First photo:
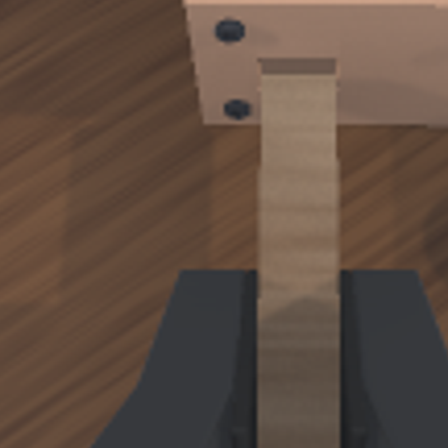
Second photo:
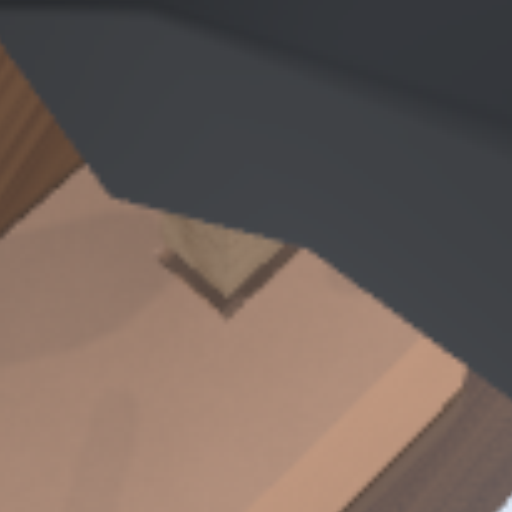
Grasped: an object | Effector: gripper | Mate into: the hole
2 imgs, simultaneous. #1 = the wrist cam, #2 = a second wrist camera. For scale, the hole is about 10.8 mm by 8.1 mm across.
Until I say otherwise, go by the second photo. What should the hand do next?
It's lined up and straight, so slide it straight in.
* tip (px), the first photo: (298, 84)
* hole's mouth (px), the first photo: (298, 74)
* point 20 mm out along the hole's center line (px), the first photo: (298, 199)
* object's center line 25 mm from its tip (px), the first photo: (298, 246)
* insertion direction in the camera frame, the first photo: [0.00, -0.94, 0.35]
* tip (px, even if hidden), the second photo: (237, 233)
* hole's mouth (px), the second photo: (236, 242)
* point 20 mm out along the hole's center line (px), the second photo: (240, 119)
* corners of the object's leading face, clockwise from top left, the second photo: (174, 244), (247, 177), (299, 221), (226, 290)
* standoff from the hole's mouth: 1.8 mm
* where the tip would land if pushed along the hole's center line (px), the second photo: (237, 243)
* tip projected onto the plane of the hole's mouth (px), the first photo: (298, 73)
